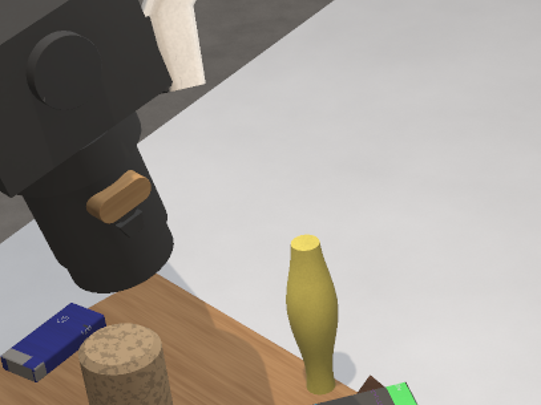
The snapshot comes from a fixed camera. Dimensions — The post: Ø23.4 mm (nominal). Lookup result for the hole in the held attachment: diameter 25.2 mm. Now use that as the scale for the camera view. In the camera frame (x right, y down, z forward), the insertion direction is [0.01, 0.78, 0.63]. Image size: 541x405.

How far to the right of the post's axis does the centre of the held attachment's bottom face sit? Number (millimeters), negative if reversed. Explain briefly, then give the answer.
Leading end at [122, 257], post at [118, 343]
Gap along the axis ≈ 32.7 mm
Pushed straight on, it lands at [141, 353]
Its miss has a component of 20.5 px to the right
Scale that way ≈ 3.64 px/mm
Offset = 20.5 / 3.64 = 5.6 mm
Answer: 5.6
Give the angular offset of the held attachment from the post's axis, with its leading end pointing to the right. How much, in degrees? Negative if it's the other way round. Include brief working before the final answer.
Leading end at [122, 257]
50 mm back along its center line: [48, 107]
If it were straight, that would be at [89, 91]
The difference has a component of 43.6 px to the left
At about 4.15 px/mm, that's 43.6 / 4.15 = 10.5 mm
Its top leans asin(10.5 / 50) = 12° that way, so its leading end points to the right
Answer: 12
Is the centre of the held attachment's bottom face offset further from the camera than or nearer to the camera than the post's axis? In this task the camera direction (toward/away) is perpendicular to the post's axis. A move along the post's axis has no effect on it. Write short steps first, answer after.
Leading end at [122, 257], post at [118, 343]
Gap along the axis ≈ 32.7 mm
Pushed straight on, it lands at [141, 353]
Its miss has a component of 13.4 px nearer to the camera
Scale that way ≈ 2.12 px/mm
Offset = 13.4 / 2.12 = 6.3 mm
Answer: nearer
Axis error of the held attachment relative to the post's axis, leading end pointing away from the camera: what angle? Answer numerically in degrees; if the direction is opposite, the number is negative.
3
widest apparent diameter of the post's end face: 70 px
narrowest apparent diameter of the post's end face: 40 px
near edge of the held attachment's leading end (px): [130, 289]
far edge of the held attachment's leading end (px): [115, 226]
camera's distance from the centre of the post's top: 46.7 cm
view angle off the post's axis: 54 degrees
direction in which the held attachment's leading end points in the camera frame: [0.20, 0.69, 0.70]
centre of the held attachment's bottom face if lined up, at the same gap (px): [98, 248]
